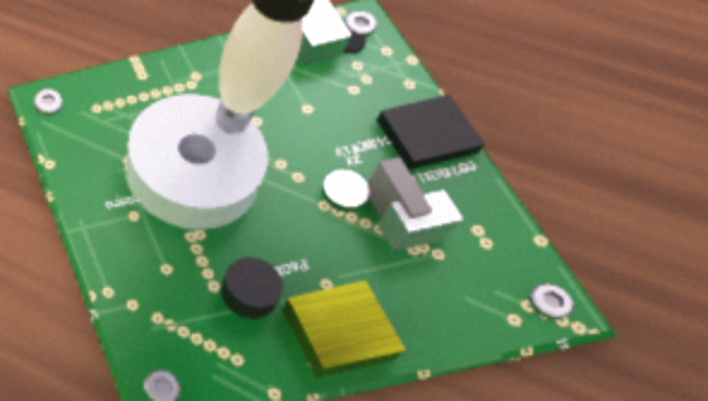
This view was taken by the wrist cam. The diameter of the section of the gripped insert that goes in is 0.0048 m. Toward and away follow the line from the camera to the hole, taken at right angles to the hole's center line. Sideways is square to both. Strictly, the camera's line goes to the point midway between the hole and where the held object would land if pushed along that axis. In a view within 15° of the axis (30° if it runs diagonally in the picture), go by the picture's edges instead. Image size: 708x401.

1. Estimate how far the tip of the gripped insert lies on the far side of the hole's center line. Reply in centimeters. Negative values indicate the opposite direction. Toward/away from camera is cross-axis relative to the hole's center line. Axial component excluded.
0.6
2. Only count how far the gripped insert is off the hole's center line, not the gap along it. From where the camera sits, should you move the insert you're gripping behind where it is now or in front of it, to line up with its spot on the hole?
In front
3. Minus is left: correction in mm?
-3 mm
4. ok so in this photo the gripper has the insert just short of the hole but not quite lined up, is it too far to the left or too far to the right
too far to the right
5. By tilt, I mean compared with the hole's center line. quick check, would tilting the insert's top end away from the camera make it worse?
yes
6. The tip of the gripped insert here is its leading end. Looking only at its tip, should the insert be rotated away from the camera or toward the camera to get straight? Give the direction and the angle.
Away from the camera, 1.6°
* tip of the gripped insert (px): [230, 123]
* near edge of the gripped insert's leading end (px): [227, 133]
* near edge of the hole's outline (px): [192, 163]
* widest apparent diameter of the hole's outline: 39 px
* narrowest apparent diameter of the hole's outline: 30 px
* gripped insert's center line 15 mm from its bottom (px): [253, 67]
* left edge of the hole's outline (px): [178, 143]
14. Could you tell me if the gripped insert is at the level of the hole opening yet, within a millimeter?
yes
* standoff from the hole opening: 0.0 cm
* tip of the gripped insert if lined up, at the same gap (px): [196, 148]
